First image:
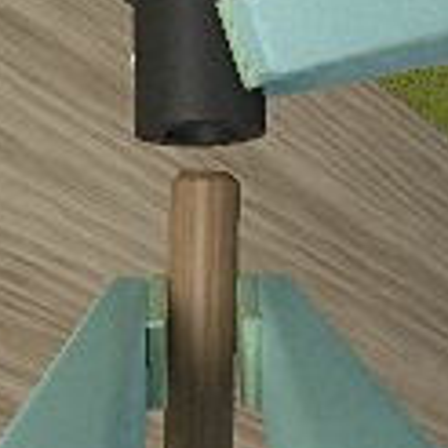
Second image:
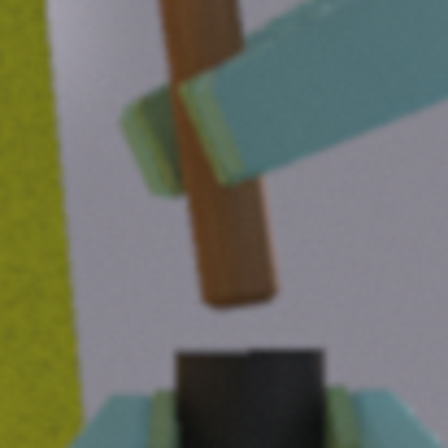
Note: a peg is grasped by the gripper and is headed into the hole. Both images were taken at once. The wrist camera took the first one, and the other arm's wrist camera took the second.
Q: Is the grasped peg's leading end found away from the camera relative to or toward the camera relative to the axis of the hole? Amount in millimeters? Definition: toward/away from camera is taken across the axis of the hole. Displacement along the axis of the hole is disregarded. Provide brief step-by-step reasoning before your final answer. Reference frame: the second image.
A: The second image: tip at [242, 307], hole at [249, 349]
The first image: tip at [206, 171], hole at [200, 134]
Let g be the gap along the axis, d the offset away from the second image's camera, and s the offset to the right in the second image
s ≈ -0.7 mm
In the second image it looks 4.9 mm out along the axis: 1.0 g - 0.01 d = 4.9
In the first image it looks 0.6 mm across the axis (right is positive): -0.85 d + 0.53 s = 0.6
Solving: g = 4.9 mm, d = -1.1 mm
Answer: 1.1 mm toward
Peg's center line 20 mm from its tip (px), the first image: [201, 318]
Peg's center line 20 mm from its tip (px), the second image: [218, 137]
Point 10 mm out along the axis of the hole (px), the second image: [247, 264]
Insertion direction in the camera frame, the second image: [0.02, 1.00, -0.01]
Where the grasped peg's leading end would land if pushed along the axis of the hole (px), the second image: [243, 349]
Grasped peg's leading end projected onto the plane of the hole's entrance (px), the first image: [205, 136]
